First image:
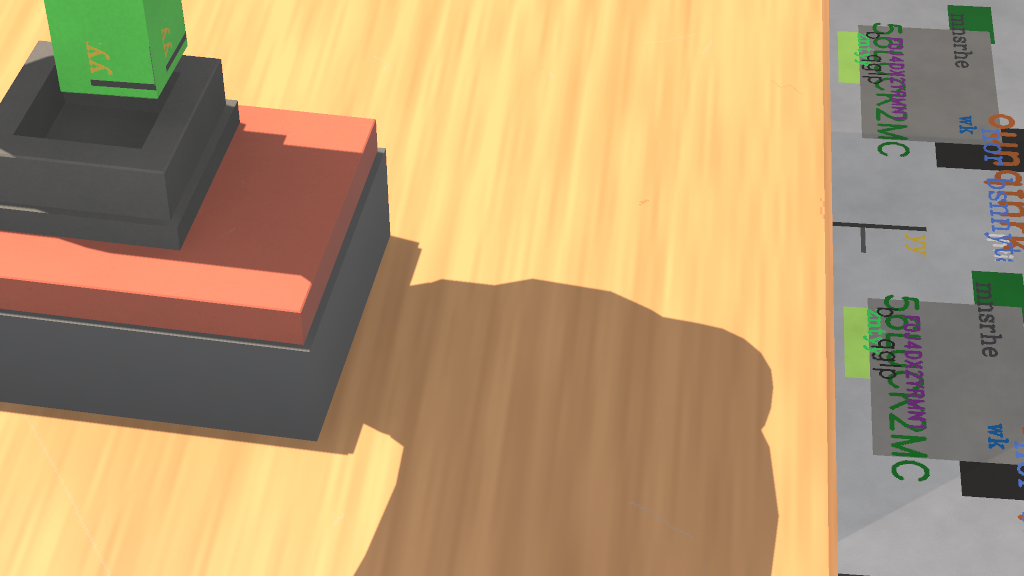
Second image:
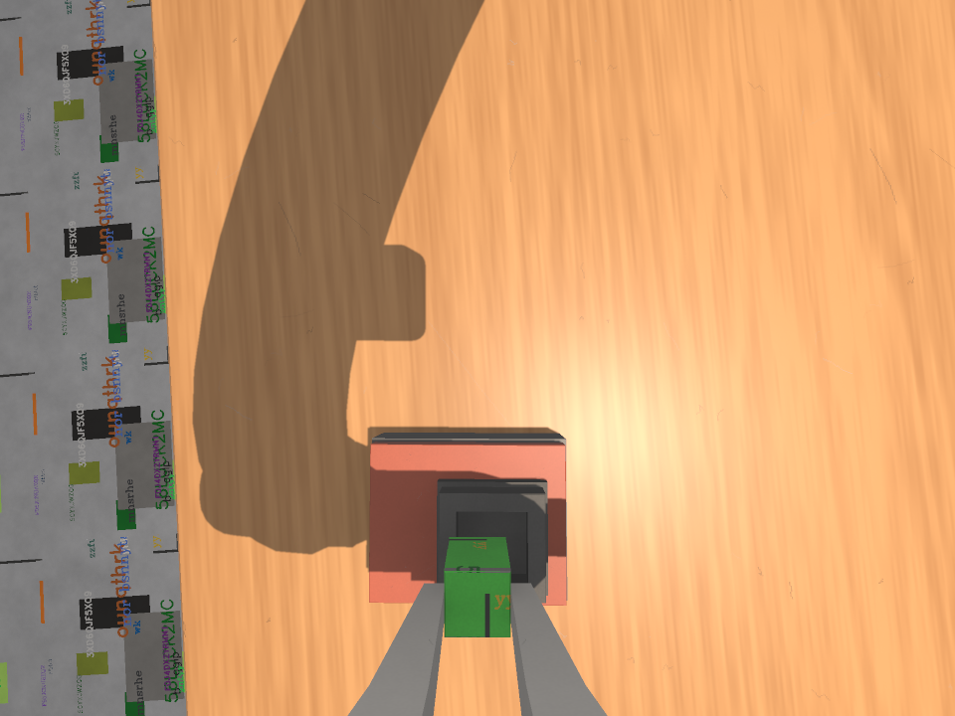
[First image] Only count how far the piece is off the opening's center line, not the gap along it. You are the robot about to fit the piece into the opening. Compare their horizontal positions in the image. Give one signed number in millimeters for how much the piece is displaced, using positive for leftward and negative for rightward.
-6.4 mm
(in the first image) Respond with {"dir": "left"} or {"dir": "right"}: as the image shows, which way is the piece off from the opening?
{"dir": "right"}
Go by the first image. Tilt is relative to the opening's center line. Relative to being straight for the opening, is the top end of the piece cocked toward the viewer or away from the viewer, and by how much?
Away from the viewer, 3°
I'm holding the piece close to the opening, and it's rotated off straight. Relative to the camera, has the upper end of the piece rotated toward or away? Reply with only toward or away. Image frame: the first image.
away
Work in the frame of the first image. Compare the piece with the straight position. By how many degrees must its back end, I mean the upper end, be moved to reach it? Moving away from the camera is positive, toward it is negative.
-3°
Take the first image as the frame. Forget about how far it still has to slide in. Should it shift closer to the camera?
Yes
